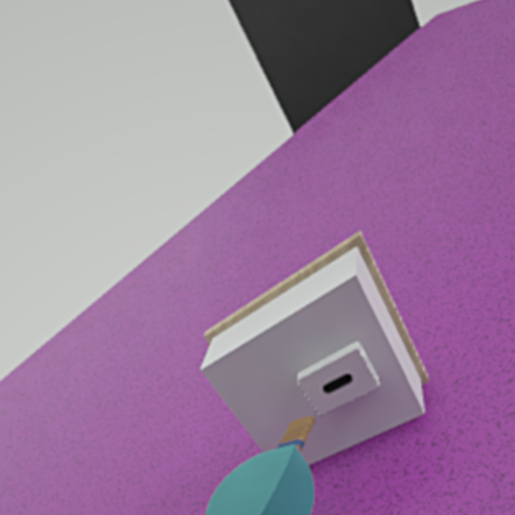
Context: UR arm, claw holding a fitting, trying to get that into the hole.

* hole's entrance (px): (337, 383)
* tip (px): (302, 421)
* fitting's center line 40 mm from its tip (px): (262, 500)
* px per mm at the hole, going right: 2.8
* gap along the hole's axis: 0.97 cm
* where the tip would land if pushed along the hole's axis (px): (304, 407)

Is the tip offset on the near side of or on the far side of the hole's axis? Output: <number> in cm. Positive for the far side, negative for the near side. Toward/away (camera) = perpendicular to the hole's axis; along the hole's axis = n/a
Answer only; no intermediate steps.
1.05

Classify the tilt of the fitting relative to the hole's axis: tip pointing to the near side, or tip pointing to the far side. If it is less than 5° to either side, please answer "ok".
near side

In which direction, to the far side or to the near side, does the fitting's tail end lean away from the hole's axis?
far side
